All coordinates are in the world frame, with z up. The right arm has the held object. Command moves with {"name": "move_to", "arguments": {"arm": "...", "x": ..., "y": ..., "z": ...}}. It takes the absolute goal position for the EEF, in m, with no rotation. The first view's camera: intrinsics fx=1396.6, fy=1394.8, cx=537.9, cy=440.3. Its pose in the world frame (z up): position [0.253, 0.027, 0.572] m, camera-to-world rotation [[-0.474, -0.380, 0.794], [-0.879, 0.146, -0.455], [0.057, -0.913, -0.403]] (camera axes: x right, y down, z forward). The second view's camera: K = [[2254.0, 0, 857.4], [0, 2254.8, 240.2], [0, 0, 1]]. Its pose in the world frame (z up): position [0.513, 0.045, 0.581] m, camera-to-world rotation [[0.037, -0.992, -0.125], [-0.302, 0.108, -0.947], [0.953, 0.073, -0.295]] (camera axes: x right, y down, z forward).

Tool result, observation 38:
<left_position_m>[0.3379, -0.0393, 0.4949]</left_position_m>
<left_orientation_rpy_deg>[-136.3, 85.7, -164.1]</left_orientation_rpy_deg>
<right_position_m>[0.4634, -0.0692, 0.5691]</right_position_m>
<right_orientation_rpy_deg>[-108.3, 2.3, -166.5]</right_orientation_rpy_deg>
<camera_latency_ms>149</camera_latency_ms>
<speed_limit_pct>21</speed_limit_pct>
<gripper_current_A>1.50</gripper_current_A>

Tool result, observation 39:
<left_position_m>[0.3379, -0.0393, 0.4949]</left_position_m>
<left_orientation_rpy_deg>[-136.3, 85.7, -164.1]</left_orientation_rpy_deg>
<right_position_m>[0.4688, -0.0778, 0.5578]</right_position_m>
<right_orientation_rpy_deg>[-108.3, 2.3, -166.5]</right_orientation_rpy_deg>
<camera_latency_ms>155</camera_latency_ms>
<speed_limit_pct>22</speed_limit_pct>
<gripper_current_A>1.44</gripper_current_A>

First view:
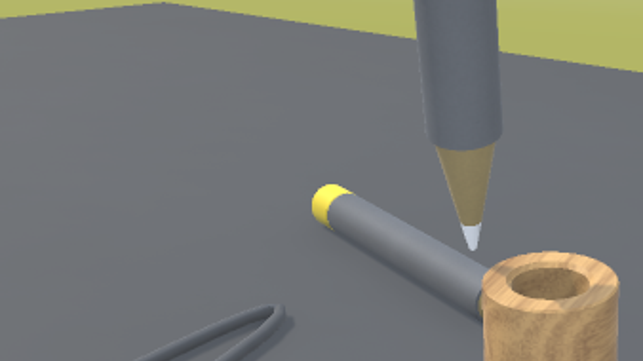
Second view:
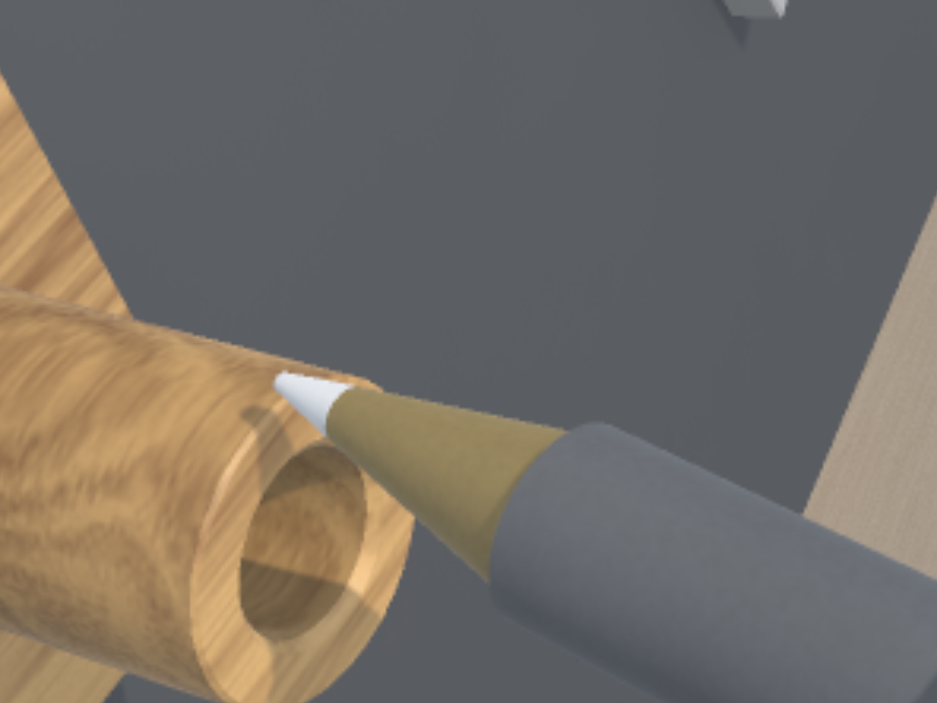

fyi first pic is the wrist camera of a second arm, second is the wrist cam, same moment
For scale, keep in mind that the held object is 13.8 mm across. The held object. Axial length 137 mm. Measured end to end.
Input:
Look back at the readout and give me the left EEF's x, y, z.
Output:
[0.3379, -0.0393, 0.4949]
